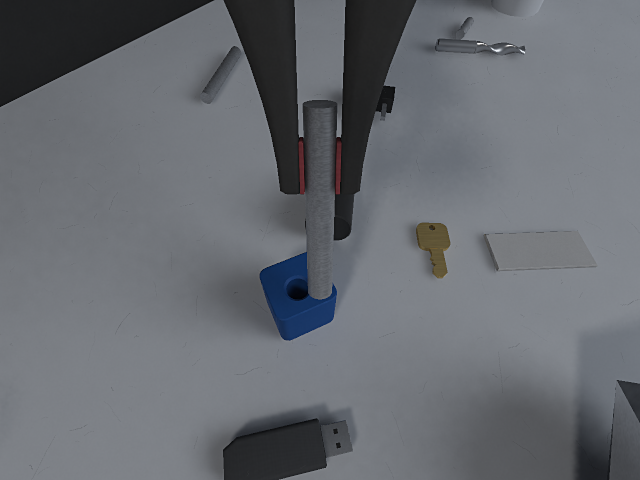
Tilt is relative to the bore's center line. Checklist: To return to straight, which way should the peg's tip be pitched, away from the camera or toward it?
The tip should be pitched 21° away from the camera.
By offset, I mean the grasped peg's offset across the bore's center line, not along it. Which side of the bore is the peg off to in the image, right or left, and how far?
Right, 10 mm
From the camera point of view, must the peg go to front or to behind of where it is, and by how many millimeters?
To behind, 8 mm
